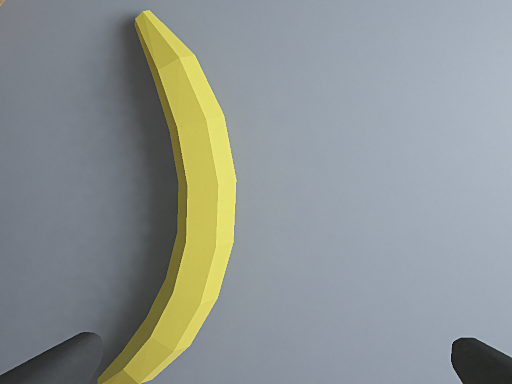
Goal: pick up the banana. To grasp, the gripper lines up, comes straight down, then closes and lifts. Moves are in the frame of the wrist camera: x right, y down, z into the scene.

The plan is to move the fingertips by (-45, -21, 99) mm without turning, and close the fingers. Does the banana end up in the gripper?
Yes.

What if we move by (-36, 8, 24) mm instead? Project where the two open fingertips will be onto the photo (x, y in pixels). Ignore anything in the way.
(7, 340) and (276, 344)
